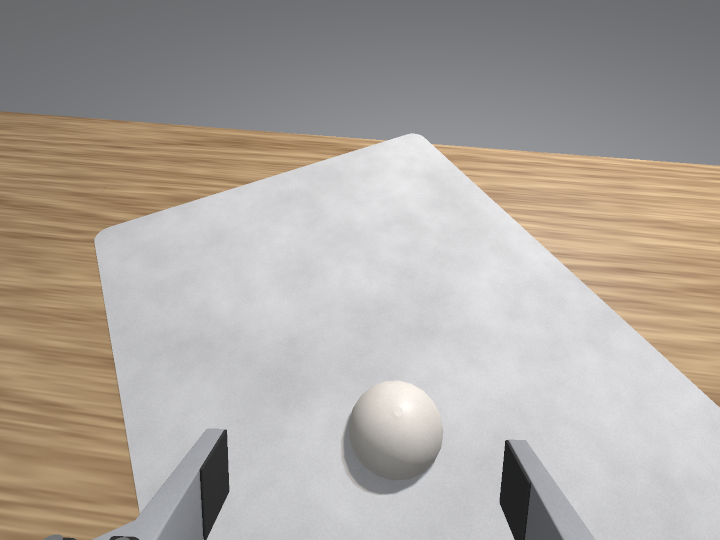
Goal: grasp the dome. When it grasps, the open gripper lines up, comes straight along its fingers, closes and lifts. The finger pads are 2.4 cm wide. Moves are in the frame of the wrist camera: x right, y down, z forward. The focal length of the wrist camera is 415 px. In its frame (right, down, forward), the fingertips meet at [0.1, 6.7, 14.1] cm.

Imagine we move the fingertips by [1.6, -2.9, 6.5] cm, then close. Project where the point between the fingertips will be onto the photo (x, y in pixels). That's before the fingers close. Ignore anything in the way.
[394, 345]

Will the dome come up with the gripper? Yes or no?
No

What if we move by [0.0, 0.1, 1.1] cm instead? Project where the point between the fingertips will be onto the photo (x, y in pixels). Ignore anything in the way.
[363, 454]

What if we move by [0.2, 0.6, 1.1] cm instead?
[368, 467]

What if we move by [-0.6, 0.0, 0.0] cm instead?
[347, 465]

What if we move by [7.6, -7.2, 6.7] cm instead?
[513, 258]
